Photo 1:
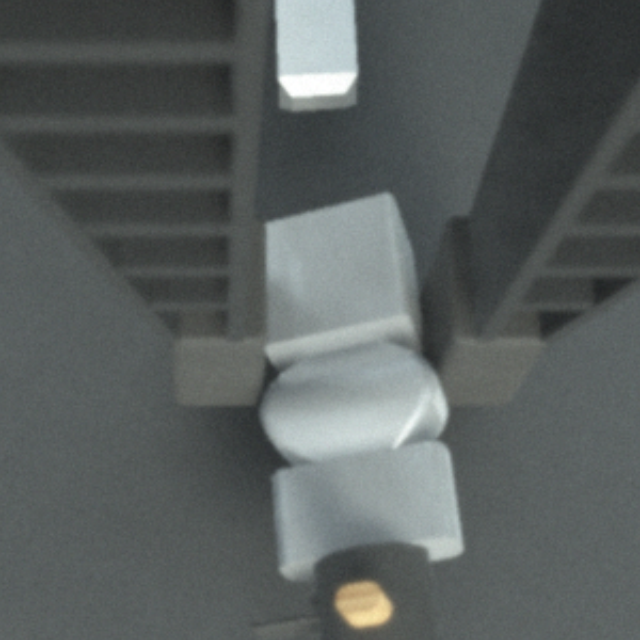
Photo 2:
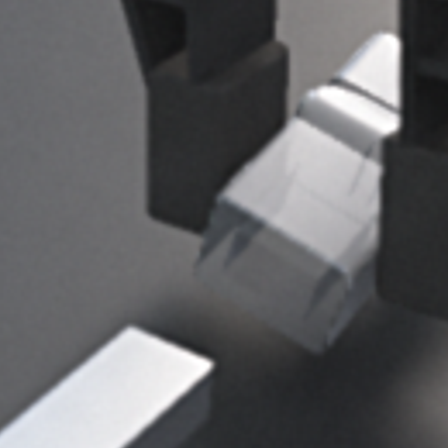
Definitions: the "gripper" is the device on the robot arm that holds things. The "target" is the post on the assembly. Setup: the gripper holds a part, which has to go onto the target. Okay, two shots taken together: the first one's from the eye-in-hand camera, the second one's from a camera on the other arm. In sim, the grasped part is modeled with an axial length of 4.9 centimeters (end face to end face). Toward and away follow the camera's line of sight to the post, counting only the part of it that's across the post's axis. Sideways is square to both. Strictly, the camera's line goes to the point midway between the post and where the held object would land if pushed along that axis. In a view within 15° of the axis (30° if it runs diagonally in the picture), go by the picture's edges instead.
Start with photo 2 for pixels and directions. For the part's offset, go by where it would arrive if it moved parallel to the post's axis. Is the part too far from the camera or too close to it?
Too far from the camera, by 1.2 mm.
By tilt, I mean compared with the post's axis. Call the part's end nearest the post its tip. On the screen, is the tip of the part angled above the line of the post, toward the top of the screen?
No
